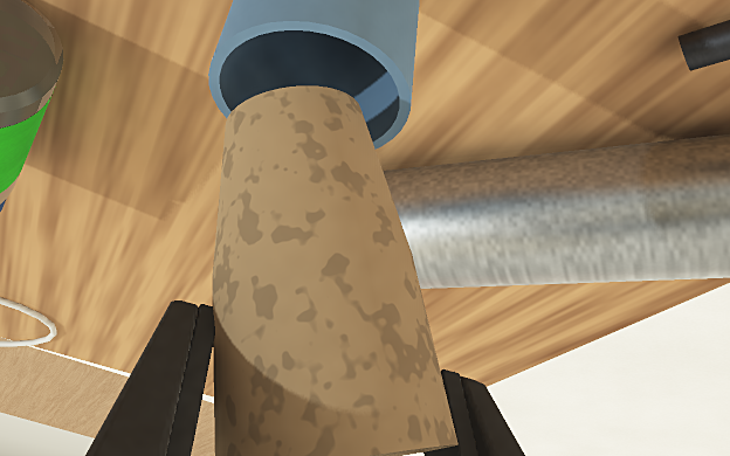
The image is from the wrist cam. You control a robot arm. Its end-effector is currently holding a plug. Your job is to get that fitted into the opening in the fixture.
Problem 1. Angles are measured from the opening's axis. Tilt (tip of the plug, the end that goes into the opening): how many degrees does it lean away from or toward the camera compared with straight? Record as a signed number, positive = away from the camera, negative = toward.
-9°
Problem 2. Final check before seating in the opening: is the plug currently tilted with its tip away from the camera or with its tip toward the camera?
It is tilted with its tip 9° toward the camera.
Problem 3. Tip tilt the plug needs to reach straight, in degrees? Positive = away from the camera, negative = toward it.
+9°
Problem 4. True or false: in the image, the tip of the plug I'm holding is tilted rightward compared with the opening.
False
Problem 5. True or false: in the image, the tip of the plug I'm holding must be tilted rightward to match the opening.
True
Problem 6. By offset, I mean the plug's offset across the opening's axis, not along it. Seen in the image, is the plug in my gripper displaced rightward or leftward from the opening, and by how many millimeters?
Leftward, 1.1 mm
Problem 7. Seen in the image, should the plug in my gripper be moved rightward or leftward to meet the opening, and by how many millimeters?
Rightward, 1.1 mm
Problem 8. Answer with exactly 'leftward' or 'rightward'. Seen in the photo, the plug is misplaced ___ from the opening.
leftward
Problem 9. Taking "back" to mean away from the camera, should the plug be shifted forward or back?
forward
